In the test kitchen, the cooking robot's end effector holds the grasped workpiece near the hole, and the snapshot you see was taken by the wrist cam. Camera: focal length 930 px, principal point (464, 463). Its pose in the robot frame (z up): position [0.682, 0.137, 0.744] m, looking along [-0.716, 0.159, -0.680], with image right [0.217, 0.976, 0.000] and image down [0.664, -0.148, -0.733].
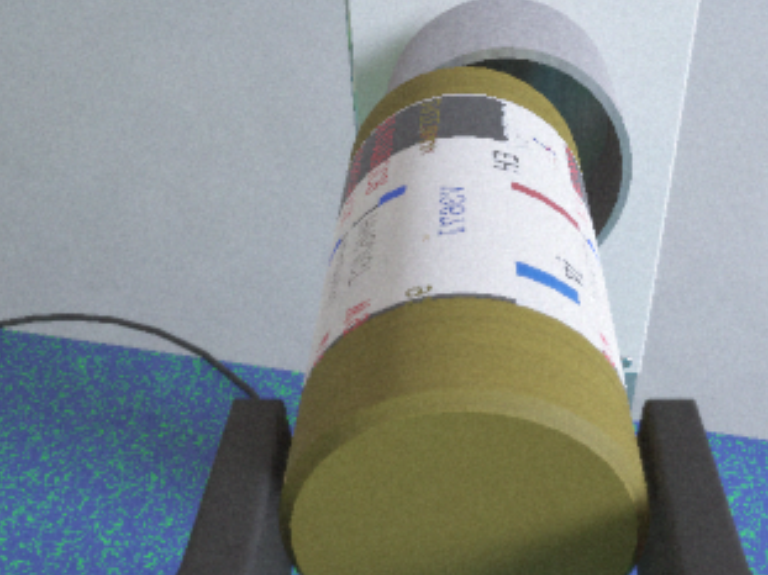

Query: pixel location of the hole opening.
(503, 179)
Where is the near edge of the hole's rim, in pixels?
(501, 58)
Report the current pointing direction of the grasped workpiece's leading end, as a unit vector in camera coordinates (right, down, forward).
[0.00, -0.68, 0.73]
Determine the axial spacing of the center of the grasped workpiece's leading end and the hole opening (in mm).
0.2 mm
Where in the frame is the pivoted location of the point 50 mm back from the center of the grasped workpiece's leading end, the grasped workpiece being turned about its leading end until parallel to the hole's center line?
(464, 301)
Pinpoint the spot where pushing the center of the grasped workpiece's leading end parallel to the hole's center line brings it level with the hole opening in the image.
(464, 180)
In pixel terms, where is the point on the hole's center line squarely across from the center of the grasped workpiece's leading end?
(503, 180)
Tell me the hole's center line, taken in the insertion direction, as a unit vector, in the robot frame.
[-0.98, 0.22, 0.00]
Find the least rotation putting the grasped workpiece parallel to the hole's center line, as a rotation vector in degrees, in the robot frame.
[0, 0, 0]
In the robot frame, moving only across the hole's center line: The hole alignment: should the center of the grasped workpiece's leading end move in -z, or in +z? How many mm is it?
+z, 0.1 mm
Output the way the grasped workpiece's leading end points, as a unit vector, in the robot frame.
[-0.98, 0.22, 0.00]
